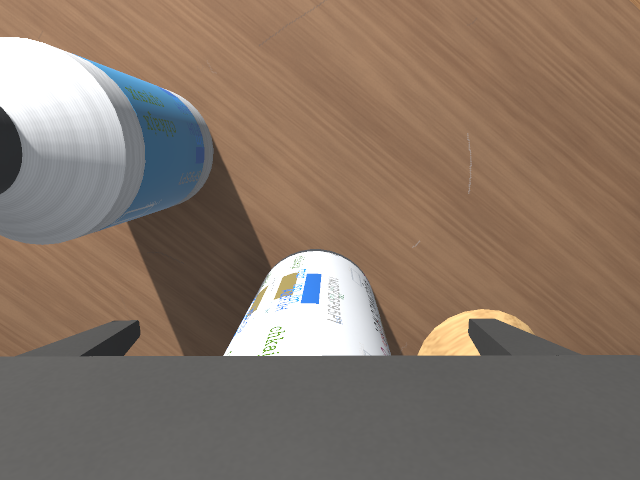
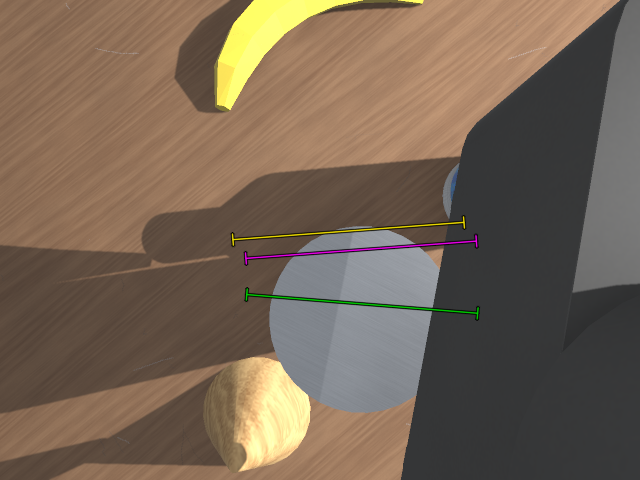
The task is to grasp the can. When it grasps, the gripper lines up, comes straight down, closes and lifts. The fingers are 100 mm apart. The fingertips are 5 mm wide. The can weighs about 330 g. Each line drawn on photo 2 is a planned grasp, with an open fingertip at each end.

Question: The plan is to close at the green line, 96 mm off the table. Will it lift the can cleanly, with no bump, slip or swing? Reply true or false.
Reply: true
